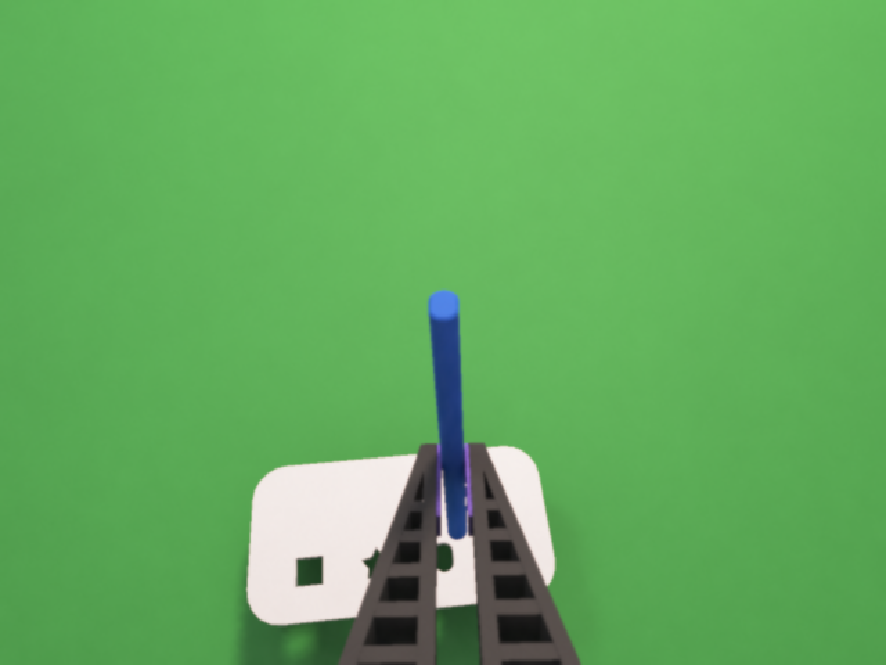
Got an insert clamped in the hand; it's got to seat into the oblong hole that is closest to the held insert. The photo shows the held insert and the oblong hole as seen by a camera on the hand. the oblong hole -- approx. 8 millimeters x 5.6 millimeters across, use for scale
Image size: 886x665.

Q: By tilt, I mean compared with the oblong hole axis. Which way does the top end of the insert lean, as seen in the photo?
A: Left

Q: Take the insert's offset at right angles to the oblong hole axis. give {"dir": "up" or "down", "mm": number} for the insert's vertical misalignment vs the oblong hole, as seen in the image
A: {"dir": "up", "mm": 2.6}

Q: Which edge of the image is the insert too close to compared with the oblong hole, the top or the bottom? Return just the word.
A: top

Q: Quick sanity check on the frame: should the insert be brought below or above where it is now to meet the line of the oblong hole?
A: Below

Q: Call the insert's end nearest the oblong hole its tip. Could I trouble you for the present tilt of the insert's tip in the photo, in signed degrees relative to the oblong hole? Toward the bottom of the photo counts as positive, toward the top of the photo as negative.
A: +13°

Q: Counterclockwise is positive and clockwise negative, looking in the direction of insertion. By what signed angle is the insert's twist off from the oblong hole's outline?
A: -5°

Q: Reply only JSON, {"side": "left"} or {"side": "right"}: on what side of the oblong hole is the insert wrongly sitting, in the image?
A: {"side": "right"}

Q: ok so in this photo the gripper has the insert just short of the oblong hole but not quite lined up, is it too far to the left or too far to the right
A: too far to the right

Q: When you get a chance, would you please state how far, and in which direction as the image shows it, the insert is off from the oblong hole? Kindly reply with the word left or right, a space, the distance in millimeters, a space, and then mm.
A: right 2.9 mm
